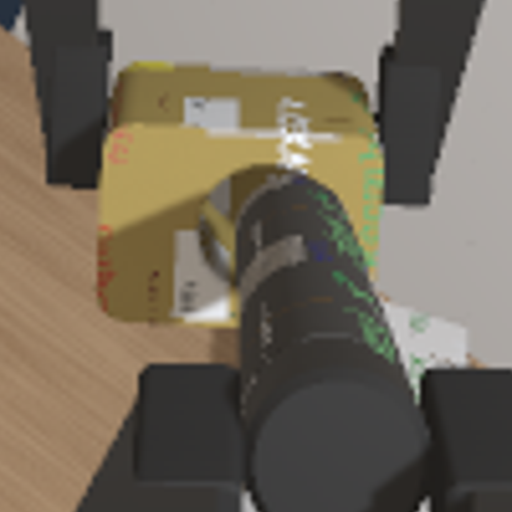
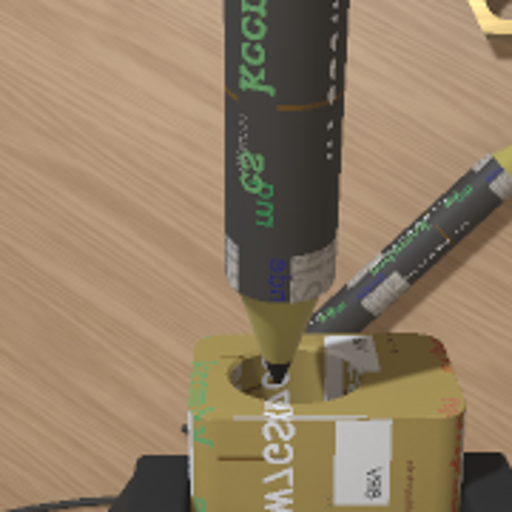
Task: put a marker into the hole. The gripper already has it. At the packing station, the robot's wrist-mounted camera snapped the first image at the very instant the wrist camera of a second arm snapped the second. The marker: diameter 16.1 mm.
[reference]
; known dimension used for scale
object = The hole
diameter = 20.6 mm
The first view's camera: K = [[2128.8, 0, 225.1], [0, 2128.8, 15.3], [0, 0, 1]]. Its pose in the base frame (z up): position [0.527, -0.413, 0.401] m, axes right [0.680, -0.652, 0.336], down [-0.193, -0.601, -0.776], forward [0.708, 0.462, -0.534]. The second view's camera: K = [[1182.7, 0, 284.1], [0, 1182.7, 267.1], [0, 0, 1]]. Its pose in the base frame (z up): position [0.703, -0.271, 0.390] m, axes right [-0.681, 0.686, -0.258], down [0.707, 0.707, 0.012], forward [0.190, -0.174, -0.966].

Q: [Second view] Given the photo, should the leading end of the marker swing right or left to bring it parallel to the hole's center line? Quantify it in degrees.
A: 1° right
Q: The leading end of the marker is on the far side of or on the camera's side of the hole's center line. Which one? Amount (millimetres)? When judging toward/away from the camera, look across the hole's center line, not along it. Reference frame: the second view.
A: 3.6 mm to the camera's side
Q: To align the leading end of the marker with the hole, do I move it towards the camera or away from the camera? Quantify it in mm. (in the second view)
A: 3.6 mm away
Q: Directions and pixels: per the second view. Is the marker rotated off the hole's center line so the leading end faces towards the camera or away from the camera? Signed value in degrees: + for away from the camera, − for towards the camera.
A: 11
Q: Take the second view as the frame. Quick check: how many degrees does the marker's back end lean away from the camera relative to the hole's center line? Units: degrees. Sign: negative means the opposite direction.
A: -11
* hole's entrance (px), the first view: x=267, y=232
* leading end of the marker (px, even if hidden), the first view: x=288, y=212
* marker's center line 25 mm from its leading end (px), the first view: x=294, y=240
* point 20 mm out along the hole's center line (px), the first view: x=270, y=283
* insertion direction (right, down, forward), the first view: [0.00, -0.26, 0.97]
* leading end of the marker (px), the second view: x=277, y=380
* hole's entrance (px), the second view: x=296, y=372
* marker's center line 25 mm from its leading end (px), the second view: x=281, y=240
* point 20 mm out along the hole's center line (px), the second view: x=297, y=252
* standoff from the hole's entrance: 0.3 mm
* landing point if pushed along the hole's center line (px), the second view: x=277, y=382
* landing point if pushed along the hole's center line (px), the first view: x=288, y=211
